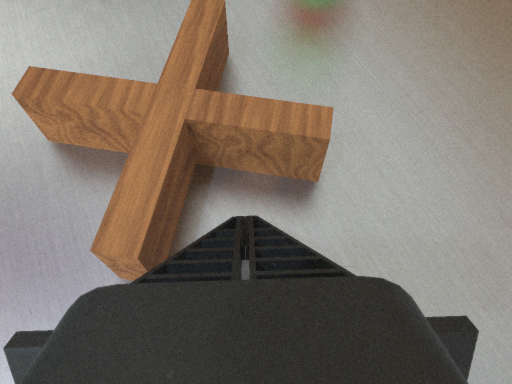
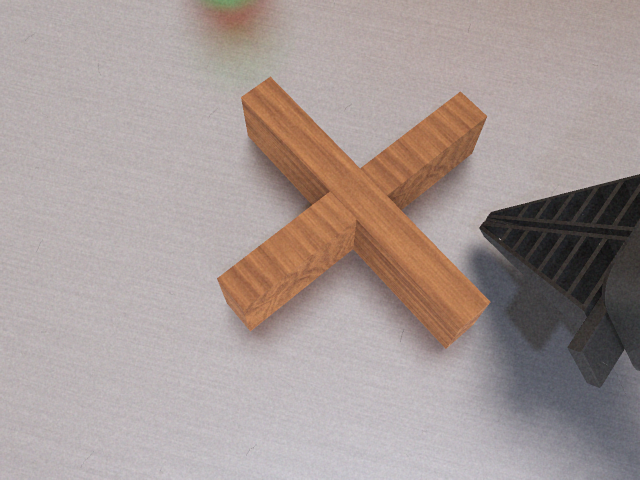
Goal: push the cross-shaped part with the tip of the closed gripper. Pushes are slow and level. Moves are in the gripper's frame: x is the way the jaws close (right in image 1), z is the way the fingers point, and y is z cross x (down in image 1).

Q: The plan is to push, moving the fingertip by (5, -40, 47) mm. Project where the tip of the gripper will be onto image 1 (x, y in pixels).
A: (252, 105)

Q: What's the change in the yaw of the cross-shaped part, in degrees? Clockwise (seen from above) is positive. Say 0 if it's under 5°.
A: -21

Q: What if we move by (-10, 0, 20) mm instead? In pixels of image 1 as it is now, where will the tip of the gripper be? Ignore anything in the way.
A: (223, 204)

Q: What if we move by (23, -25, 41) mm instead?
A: (290, 138)

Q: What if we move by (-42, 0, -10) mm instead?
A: (136, 237)

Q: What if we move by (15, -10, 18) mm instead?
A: (278, 183)
